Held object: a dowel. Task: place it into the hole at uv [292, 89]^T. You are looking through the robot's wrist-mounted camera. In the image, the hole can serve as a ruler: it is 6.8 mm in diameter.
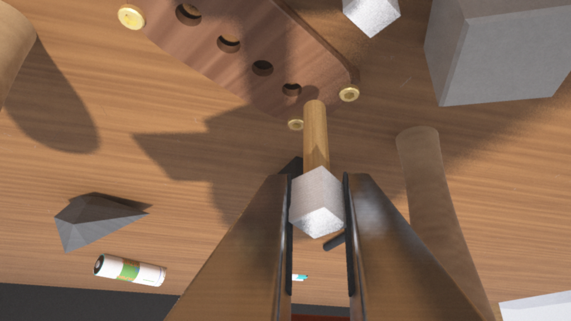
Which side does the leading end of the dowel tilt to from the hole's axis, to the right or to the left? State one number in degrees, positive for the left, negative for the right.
+1
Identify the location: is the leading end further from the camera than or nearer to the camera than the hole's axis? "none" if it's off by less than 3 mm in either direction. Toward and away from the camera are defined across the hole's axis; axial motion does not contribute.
nearer
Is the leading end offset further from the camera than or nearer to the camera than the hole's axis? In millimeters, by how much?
5.3 mm nearer
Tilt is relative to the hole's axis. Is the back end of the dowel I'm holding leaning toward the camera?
Yes.
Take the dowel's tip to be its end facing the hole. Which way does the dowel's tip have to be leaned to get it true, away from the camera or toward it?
Toward
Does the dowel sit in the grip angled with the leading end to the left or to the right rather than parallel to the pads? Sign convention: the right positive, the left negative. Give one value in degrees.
-1
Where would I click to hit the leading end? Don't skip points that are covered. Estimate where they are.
(314, 108)
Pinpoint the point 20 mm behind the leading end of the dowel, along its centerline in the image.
(316, 159)
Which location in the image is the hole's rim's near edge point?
(291, 82)
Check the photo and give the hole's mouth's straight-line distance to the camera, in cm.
11.1 cm
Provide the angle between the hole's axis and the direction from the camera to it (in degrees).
47
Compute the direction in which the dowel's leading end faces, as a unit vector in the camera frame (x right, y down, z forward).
[0.03, -0.75, 0.66]
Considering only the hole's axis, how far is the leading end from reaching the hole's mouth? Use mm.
12.4 mm
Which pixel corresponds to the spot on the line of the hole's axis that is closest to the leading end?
(290, 119)
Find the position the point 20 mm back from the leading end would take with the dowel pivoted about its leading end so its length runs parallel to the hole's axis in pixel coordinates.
(314, 167)
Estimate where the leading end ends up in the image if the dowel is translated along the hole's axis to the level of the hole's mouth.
(314, 78)
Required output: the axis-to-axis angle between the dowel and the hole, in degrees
11
